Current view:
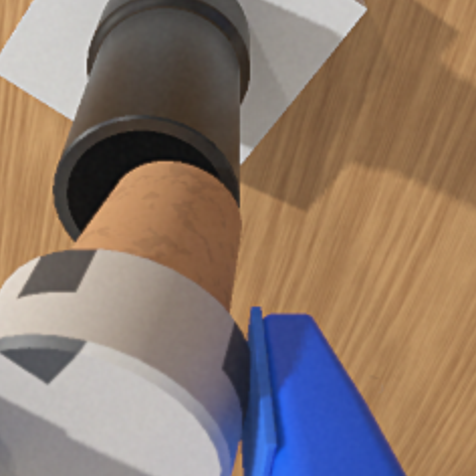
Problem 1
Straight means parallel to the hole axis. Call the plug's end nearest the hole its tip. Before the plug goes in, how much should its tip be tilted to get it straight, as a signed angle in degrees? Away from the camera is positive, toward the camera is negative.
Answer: +4°
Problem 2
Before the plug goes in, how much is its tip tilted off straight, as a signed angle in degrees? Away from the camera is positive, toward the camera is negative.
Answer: -4°
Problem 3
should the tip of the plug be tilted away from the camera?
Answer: yes
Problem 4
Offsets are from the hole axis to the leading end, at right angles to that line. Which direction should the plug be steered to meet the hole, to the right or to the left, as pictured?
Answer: It should be steered to the left.
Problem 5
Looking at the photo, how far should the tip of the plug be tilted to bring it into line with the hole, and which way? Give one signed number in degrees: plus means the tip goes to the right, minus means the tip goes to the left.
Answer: -9°
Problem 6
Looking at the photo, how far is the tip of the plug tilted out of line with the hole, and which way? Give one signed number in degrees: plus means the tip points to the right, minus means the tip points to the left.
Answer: 9°
